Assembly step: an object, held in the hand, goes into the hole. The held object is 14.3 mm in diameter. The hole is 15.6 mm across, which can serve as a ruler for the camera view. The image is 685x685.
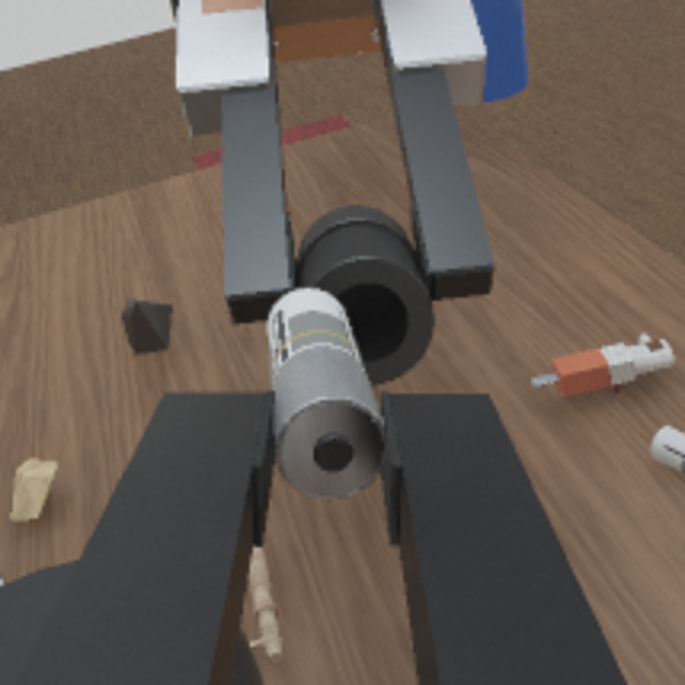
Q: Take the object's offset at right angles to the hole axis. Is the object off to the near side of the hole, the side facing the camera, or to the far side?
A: near

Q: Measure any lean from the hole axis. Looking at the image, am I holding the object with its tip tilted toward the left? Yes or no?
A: Yes

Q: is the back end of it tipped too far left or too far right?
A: right

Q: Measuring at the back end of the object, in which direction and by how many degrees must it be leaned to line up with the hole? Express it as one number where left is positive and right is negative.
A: +4°

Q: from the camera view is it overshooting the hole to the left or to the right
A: to the left

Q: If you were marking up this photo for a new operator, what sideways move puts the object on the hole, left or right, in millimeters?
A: Right, 11.1 mm

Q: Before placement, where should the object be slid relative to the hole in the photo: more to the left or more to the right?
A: It should be slid more to the right.
